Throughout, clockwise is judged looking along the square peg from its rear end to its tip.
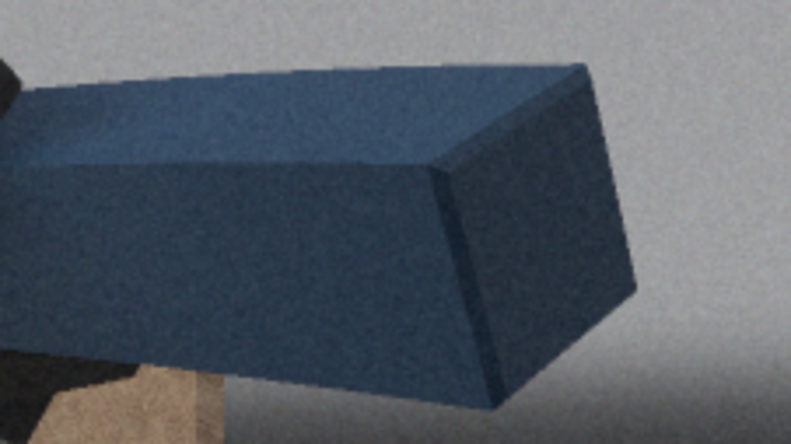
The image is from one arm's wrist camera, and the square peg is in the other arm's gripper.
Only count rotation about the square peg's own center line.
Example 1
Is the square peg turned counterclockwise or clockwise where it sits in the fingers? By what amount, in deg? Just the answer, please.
Counterclockwise, 25°
